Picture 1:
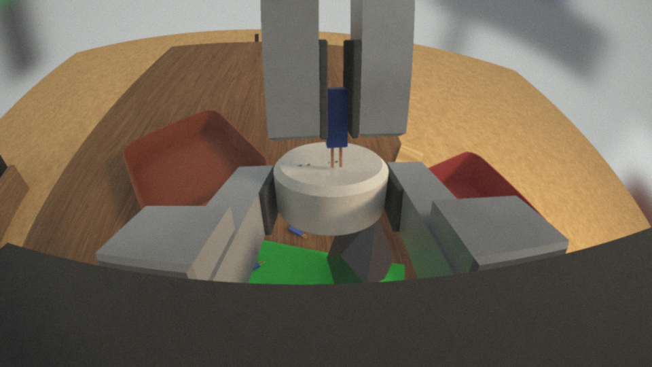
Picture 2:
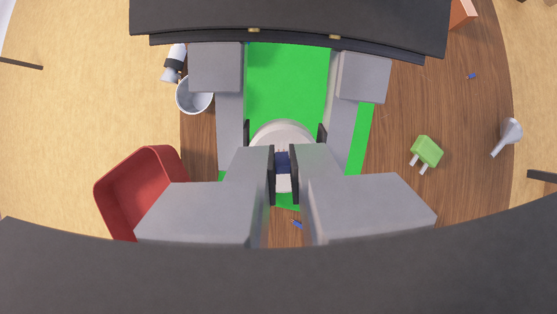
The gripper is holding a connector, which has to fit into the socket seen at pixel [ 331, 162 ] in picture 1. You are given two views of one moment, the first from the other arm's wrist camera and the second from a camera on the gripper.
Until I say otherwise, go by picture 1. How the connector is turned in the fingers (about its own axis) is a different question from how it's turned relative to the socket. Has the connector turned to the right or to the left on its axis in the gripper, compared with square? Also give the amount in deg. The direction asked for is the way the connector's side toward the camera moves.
Hard to tell from this view: probably between 5° left and 31° right. I'd look again from closer, or from another side.

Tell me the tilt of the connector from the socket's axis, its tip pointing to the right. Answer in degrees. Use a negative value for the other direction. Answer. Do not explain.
1

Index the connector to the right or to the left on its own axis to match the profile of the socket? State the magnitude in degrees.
Hard to tell from this view: somewhere between 14° left and 22° right. I'd look again from closer, or from another side.

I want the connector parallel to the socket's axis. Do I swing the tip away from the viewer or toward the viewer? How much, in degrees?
0°

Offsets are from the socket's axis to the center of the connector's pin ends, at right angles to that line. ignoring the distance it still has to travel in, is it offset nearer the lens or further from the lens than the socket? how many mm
nearer the lens, 5.4 mm

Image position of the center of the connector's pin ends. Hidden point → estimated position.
(336, 166)

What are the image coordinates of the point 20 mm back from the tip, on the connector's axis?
(335, 103)

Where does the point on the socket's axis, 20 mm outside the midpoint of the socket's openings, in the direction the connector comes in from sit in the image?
(332, 101)

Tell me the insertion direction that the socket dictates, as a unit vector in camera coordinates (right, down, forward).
[0.00, 0.87, 0.49]

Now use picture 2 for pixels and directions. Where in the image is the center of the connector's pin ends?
(281, 149)

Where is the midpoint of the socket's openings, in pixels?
(283, 159)

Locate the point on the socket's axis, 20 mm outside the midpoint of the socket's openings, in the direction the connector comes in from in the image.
(284, 177)

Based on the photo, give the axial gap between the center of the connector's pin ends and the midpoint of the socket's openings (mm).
0.9 mm

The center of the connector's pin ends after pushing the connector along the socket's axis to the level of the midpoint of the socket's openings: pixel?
(281, 149)

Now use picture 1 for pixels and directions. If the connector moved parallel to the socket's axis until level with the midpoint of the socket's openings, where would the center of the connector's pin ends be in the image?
(336, 169)

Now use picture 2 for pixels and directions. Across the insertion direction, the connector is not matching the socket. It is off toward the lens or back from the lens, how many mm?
Toward the lens, 5.5 mm.

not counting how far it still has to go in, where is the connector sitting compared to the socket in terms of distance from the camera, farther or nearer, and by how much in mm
nearer, 5.5 mm

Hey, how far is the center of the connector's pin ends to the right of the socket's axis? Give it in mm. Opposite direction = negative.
-0.7

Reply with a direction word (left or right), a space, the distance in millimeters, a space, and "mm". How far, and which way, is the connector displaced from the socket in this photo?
left 0.7 mm
